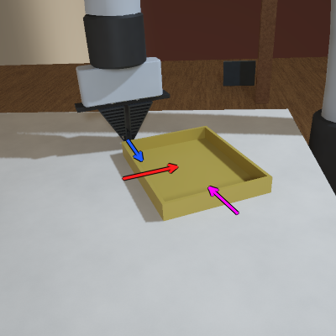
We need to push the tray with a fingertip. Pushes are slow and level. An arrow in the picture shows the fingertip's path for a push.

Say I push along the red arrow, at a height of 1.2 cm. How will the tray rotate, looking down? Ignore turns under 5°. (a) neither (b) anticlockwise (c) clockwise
a
